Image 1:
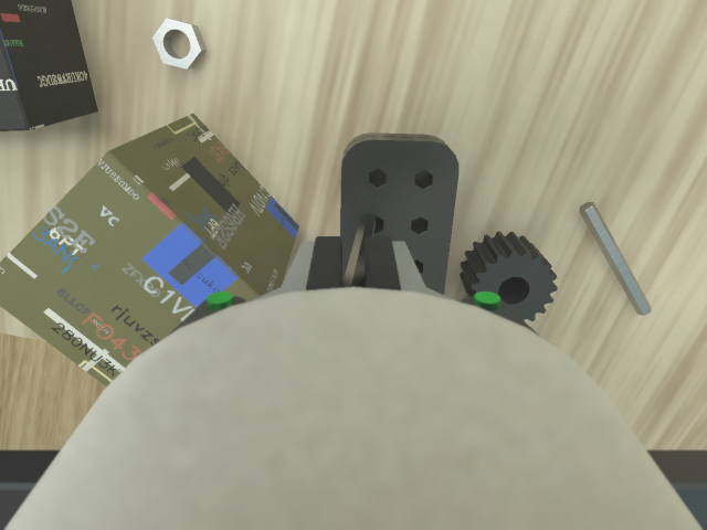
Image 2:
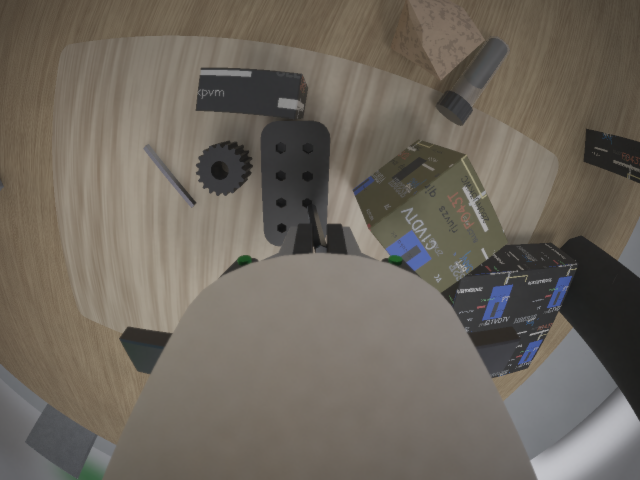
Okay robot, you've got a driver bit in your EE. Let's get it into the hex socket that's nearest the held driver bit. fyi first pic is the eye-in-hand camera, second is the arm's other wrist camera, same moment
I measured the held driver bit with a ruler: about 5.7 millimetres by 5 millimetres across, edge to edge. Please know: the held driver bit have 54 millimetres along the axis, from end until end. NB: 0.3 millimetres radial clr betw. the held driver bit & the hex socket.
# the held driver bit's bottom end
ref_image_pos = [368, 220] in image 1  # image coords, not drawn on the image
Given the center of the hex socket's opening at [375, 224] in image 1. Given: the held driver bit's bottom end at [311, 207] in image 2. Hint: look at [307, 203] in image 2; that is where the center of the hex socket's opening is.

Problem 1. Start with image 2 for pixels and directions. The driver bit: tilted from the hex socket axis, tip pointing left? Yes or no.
Yes

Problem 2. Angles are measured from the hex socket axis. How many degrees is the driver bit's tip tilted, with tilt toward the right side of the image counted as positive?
-5.8°

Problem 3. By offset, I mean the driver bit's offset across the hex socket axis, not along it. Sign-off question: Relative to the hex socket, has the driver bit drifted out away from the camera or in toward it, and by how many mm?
Out away from the camera, 2 mm

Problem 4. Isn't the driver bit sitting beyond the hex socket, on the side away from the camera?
Yes

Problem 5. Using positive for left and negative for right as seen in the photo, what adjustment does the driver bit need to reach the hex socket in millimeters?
+3 mm
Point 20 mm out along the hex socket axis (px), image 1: [378, 247]
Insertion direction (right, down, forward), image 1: [0.00, -0.42, 0.91]
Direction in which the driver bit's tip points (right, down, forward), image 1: [0.10, -0.42, 0.90]
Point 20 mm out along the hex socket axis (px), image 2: [305, 215]
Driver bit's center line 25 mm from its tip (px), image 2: [315, 224]
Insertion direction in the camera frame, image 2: [0.00, -0.43, 0.90]
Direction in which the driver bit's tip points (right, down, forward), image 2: [-0.10, -0.43, 0.90]
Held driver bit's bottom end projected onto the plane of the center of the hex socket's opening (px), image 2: [311, 207]
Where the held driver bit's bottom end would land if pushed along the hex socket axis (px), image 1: [368, 218]

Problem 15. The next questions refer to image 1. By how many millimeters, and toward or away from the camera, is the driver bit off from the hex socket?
3 mm toward the camera.

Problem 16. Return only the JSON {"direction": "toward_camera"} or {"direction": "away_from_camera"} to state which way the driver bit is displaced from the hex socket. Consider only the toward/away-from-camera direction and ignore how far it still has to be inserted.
{"direction": "toward_camera"}

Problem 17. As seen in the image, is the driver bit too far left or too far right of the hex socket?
Too far left

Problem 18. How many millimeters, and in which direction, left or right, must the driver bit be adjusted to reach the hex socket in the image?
2 mm, right
